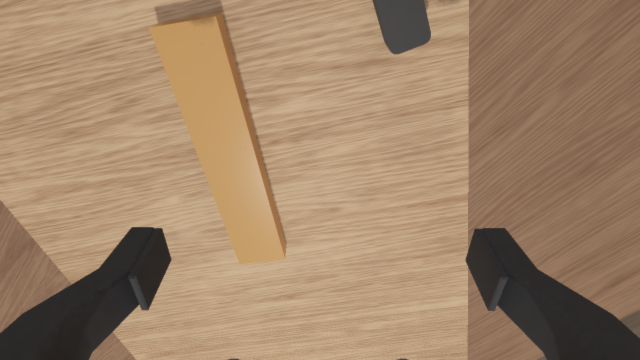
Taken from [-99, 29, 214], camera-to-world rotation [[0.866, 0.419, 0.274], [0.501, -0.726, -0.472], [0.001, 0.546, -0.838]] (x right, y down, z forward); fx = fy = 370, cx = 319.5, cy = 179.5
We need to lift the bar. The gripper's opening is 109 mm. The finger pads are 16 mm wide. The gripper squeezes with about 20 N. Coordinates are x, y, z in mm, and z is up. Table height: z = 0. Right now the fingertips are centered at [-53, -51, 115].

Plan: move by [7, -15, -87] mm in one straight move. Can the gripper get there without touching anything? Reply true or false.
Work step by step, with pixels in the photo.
Path of the gripper's tip: [318, 244] to [316, 161]
Height above the table: 115 mm to 27 mm
Nothing is in the way.
Answer: true

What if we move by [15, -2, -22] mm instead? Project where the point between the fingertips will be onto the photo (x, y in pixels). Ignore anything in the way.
[346, 223]

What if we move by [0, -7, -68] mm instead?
[312, 162]

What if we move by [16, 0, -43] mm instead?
[348, 193]

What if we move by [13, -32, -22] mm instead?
[309, 265]

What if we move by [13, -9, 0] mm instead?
[335, 272]

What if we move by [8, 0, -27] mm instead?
[334, 207]

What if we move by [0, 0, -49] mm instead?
[318, 172]
